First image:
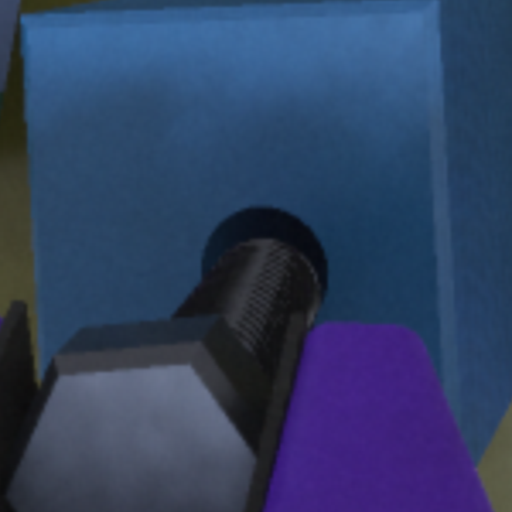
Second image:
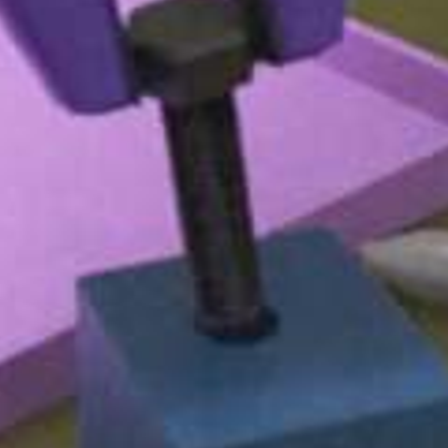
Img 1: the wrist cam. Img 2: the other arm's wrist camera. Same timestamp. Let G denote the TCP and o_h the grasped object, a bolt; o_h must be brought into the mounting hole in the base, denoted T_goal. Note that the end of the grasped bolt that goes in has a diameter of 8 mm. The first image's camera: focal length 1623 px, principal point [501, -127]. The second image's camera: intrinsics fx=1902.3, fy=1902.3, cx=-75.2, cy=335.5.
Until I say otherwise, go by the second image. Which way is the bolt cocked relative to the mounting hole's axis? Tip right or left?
Right

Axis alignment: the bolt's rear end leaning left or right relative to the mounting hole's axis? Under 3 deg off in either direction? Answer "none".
Left

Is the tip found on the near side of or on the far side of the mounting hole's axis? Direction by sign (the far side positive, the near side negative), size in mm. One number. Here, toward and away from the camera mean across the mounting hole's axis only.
0.8

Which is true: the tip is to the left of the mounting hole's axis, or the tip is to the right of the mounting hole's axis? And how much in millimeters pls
Left, 0.9 mm

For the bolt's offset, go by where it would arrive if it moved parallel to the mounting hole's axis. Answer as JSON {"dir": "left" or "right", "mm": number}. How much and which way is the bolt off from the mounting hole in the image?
{"dir": "left", "mm": 0.9}

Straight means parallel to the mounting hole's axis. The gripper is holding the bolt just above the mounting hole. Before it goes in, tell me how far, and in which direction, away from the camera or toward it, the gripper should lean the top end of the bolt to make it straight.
3 degrees, away from the camera

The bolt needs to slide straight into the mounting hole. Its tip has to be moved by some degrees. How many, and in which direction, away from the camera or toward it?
3 degrees, toward the camera.

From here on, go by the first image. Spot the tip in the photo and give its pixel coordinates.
[265, 293]

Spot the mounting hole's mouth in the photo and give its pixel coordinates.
[264, 272]

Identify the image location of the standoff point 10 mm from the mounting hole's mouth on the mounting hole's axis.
[214, 310]

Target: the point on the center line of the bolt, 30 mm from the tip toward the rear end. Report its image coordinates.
[160, 447]

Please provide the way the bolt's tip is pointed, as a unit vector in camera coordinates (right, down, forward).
[0.03, 0.00, 1.00]

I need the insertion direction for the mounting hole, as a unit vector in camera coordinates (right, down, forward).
[0.18, 0.00, 0.98]

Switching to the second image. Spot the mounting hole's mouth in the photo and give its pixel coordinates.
[236, 321]

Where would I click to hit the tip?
[228, 304]

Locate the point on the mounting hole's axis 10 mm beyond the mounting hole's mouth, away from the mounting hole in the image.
[238, 242]

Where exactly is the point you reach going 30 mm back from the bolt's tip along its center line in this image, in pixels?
[191, 62]

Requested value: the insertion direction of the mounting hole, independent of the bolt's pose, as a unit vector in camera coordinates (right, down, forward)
[0.07, 0.82, 0.57]

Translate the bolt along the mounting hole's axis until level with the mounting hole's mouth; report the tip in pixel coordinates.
[228, 316]

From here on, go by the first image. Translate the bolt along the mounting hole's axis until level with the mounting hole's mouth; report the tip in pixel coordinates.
[272, 287]
